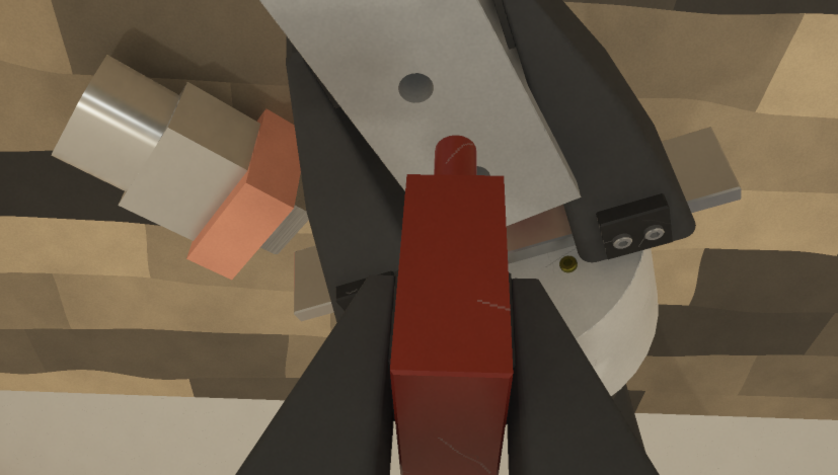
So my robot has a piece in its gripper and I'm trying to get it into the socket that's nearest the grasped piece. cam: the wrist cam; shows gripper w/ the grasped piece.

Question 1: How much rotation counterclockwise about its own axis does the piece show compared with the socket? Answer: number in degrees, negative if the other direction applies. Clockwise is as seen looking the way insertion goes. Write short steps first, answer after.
Across its leading end, its midline runs from (436, 206) to (472, 207)
Matched to the socket, that would run from (438, 212) to (471, 201)
So it's rolled about 27° clockwise
So: -27
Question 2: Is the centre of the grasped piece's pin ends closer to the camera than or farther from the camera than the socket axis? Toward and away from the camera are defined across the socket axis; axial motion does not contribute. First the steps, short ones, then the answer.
Leading end at (454, 207), socket at (447, 135)
Gap along the axis ≈ 28.6 mm
Pushed straight in, it lands at (445, 113)
Its miss has a component of 22.5 px closer to the camera
Scale that way ≈ 3.8 px/mm
Offset = 22.5 / 3.8 = 5.9 mm
So: closer
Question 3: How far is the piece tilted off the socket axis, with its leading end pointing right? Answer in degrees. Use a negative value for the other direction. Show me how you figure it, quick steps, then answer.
Leading end at (454, 207)
30 mm back along its center line: (451, 346)
If it were straight, that would be at (467, 342)
The difference has a component of 16.1 px left
At about 6.54 px/mm, that's 16.1 / 6.54 = 2.5 mm
Its back end leans asin(2.5 / 30) = 5° that way, so its leading end points right
So: 5
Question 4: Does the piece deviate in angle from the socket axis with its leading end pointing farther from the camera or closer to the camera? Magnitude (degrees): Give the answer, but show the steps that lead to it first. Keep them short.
If it were straight, the piece would be seen about 44° from end-on
It's seen about 46° from end-on
Its back end leans 46 - 44 = 2° farther from the camera, so its leading end points closer to the camera
So: closer, 2 deg
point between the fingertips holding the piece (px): (452, 304)
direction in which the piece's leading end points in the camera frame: [0.05, -0.74, 0.67]
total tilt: 5 deg
